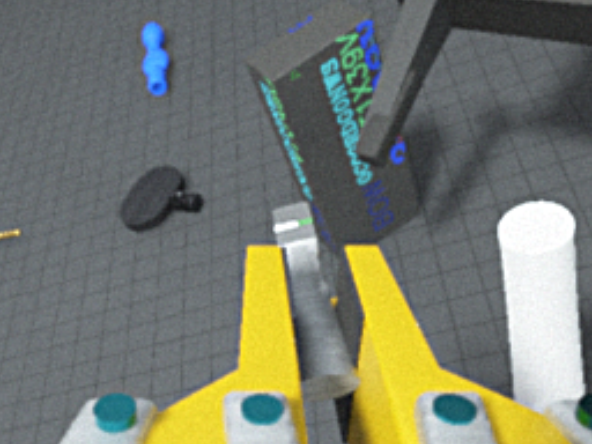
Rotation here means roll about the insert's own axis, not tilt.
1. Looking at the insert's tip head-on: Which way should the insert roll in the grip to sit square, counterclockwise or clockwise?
Counterclockwise
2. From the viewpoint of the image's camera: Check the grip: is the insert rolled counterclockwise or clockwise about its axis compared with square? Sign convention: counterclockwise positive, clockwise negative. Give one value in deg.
15
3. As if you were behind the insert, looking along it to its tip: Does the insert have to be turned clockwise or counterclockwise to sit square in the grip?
Clockwise
